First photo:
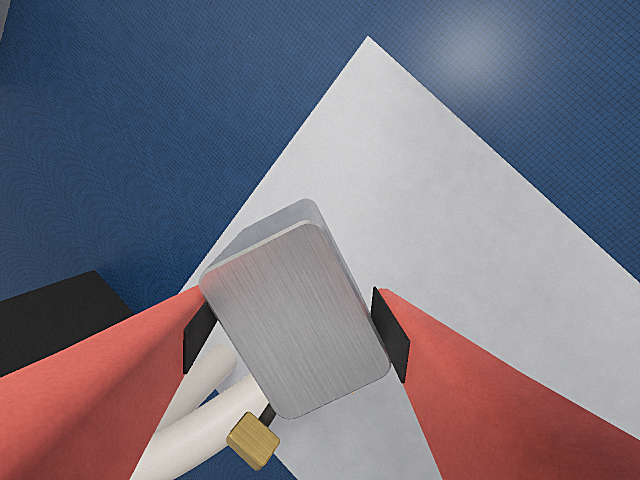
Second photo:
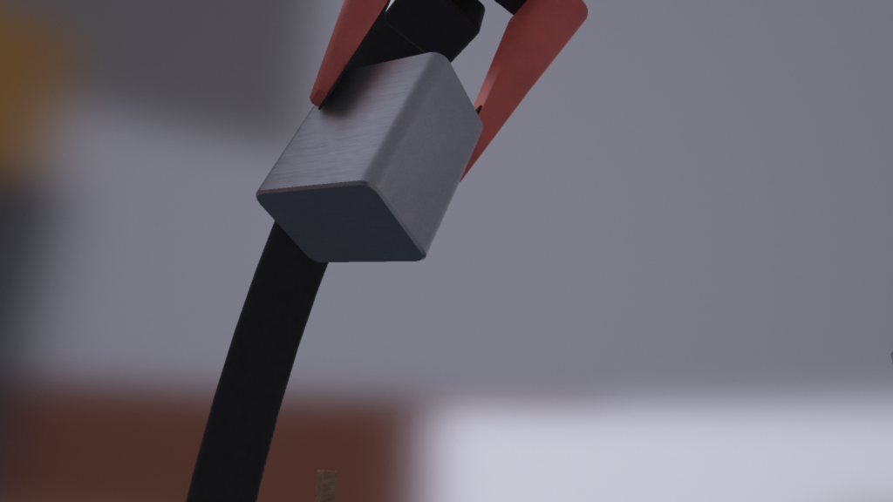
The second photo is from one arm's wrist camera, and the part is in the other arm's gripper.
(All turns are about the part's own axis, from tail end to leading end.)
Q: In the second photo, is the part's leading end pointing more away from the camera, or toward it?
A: Toward
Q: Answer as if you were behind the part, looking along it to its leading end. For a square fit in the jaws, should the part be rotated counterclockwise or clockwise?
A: Clockwise
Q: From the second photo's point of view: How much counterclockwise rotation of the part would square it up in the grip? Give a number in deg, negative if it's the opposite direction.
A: 31
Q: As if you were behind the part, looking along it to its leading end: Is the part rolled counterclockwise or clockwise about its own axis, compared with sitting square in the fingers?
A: Counterclockwise
